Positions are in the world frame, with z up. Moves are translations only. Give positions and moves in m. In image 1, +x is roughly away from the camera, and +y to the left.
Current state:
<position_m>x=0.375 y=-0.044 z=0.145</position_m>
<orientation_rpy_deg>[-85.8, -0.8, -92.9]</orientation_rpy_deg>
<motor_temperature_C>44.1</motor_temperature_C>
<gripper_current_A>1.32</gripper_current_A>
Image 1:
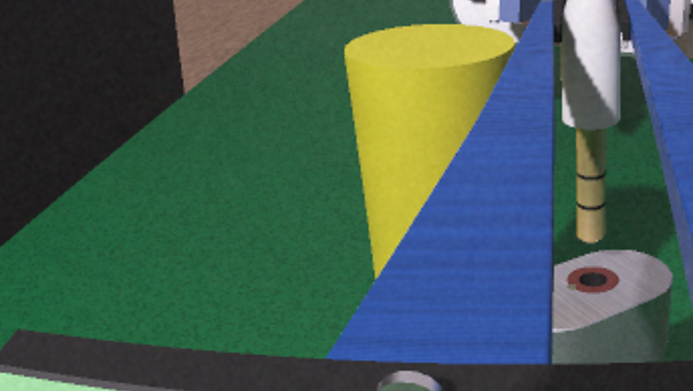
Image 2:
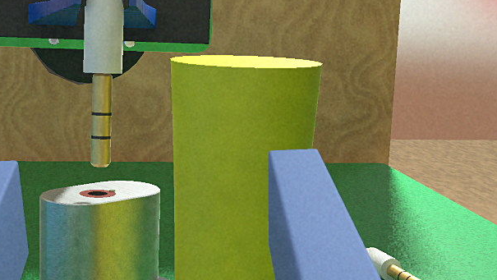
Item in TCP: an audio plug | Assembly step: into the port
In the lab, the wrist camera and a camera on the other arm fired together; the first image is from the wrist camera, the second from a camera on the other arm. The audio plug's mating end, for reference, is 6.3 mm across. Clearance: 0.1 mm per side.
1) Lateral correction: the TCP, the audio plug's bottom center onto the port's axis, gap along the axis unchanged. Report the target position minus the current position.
x=-0.003 y=-0.001 z=0.000
